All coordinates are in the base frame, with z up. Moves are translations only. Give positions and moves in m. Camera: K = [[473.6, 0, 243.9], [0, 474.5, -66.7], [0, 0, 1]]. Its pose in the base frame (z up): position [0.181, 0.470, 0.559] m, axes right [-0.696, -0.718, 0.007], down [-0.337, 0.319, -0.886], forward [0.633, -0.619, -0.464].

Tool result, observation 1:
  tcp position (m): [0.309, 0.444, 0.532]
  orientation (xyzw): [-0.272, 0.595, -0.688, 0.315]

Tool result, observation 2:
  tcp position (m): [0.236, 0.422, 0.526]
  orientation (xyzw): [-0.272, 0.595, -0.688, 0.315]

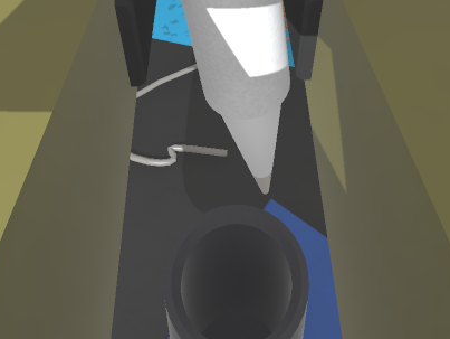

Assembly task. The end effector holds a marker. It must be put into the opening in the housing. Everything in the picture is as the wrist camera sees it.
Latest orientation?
[-0.272, 0.595, -0.688, 0.315]
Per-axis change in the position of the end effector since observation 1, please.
[-0.073, -0.022, -0.006]
